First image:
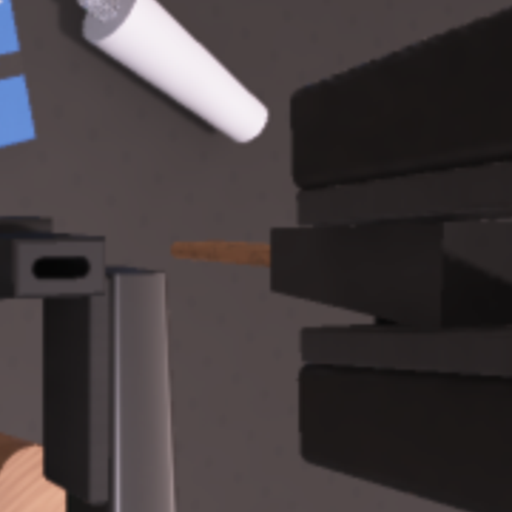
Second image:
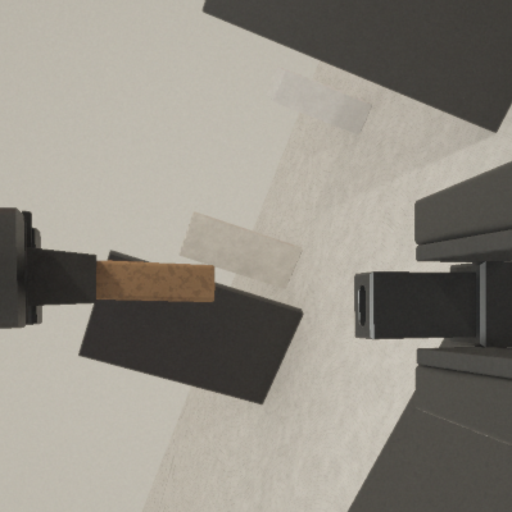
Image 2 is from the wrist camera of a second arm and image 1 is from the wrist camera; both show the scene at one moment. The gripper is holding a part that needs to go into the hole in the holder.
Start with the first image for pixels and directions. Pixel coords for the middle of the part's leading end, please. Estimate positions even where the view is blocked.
[196, 249]

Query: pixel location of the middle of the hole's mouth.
[61, 268]

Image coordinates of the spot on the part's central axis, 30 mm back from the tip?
[432, 268]

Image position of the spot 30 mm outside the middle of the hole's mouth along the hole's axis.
[210, 288]

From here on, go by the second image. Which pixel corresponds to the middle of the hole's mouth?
[361, 305]

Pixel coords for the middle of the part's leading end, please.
[213, 283]

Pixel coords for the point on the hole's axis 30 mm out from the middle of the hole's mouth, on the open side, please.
[155, 307]

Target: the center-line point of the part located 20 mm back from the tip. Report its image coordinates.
[65, 278]

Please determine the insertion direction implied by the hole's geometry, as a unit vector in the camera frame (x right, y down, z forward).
[0.96, -0.02, 0.27]

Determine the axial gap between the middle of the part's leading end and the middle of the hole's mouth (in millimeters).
21.4 mm

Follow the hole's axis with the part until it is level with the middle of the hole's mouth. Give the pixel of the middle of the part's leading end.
[353, 283]

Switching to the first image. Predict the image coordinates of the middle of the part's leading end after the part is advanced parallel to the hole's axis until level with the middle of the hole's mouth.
[93, 240]

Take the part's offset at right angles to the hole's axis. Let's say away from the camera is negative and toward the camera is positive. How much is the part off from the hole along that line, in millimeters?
-2.9 mm

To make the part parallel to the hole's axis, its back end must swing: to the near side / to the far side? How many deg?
near side, 1.8°

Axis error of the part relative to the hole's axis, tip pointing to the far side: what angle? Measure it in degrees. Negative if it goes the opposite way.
-1.8

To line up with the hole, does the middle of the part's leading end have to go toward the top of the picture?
no

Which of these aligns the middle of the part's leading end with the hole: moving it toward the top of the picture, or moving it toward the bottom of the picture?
down

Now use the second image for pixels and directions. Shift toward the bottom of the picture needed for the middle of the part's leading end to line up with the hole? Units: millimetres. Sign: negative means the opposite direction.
3.3
